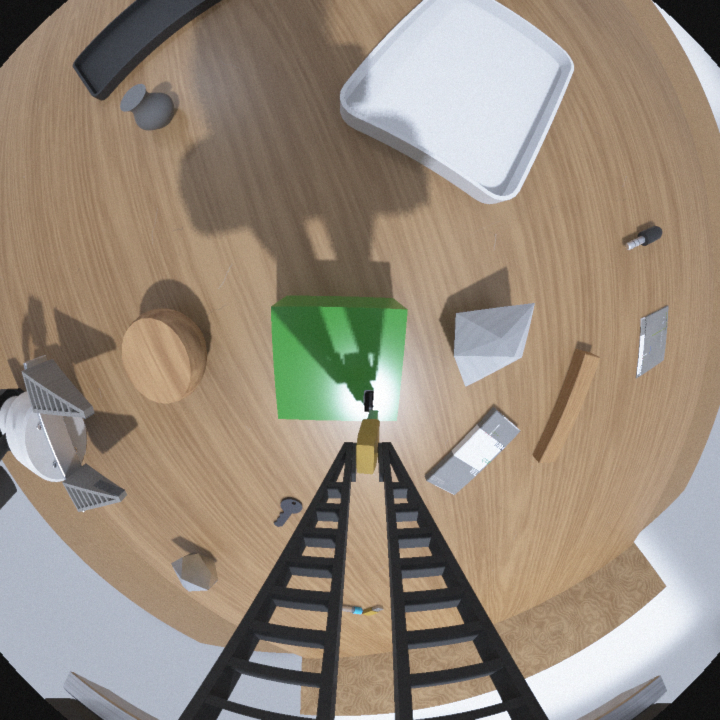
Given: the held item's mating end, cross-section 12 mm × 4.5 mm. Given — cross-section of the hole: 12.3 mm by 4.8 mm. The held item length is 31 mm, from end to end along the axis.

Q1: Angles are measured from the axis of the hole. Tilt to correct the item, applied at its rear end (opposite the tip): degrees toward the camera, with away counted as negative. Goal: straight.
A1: -5°
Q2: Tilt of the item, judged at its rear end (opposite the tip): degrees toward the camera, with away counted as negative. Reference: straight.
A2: 5°
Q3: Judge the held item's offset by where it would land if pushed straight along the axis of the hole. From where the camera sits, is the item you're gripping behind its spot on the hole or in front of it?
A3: Behind
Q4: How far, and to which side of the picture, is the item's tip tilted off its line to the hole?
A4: 11° to the right
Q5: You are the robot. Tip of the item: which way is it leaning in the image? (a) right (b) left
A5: a
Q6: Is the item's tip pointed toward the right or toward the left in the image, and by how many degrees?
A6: Toward the right, 11°
